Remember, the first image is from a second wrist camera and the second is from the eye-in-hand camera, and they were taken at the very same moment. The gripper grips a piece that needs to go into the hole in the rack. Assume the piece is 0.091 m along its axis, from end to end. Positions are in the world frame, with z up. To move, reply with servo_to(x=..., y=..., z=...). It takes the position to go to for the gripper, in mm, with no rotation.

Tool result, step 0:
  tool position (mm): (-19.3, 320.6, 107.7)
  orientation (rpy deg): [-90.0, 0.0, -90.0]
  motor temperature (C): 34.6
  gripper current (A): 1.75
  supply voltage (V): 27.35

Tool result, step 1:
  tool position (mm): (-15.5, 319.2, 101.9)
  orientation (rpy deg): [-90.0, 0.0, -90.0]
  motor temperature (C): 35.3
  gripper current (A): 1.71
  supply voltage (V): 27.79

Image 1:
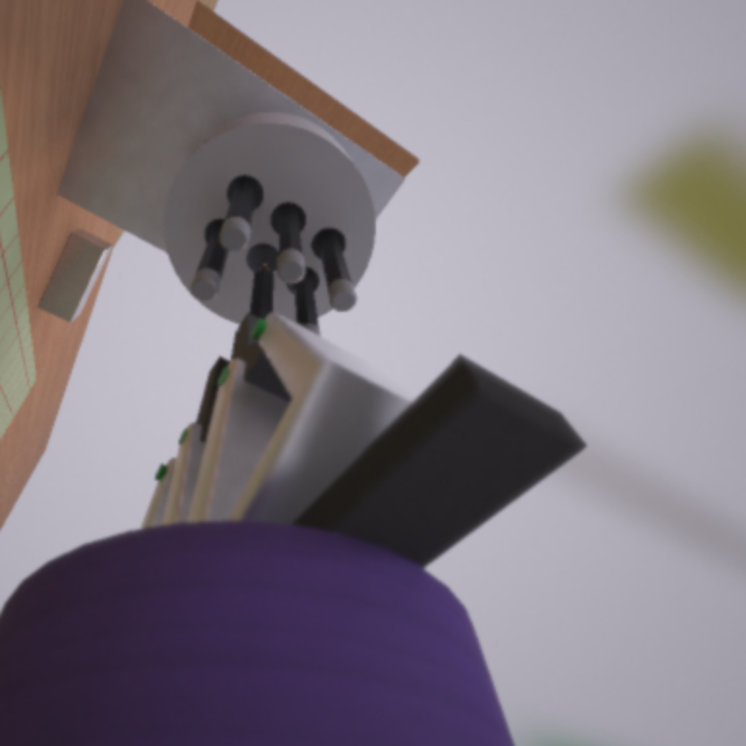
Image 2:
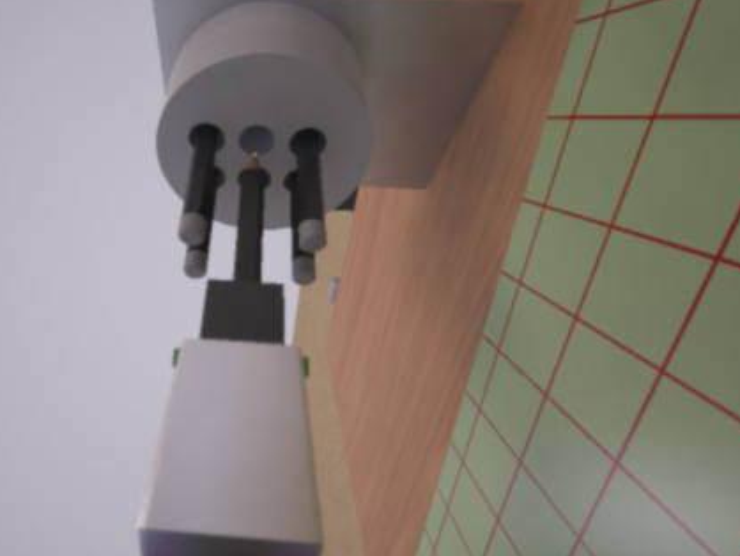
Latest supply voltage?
27.79 V
